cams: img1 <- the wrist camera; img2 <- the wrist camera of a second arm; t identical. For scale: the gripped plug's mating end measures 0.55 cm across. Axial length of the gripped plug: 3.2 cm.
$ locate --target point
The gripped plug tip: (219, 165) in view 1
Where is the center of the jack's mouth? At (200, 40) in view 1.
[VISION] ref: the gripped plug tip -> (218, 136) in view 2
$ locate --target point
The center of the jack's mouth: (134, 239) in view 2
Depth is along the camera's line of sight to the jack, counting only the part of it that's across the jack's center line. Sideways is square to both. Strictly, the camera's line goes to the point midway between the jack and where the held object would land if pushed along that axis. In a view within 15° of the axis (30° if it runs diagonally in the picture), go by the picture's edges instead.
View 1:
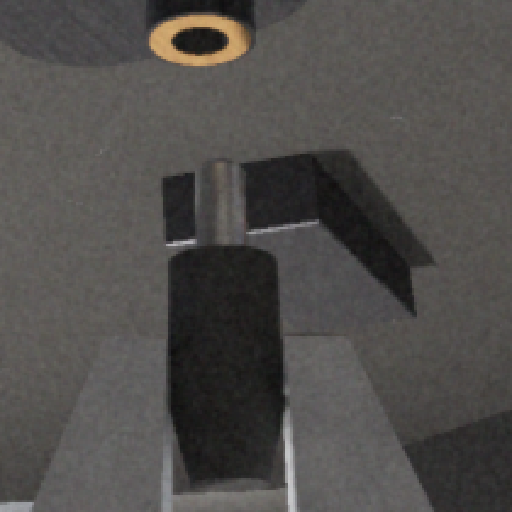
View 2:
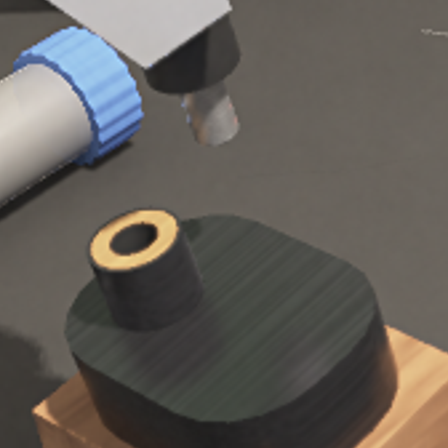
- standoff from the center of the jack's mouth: 8.0 mm
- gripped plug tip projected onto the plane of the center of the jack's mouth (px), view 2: (236, 186)
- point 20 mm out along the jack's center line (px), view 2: (83, 110)
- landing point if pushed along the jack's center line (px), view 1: (217, 100)
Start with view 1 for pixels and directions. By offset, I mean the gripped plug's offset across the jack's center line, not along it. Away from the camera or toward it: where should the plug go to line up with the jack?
Toward it
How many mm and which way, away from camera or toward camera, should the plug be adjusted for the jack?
13.8 mm toward the camera.
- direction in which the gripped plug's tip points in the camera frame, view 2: [0.17, 0.82, 0.55]
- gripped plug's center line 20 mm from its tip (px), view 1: (225, 352)
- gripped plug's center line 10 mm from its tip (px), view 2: (195, 71)
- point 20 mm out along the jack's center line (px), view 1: (204, 225)
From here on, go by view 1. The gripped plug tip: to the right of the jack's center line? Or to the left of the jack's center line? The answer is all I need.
right
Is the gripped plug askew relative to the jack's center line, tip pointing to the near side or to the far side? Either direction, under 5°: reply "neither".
neither
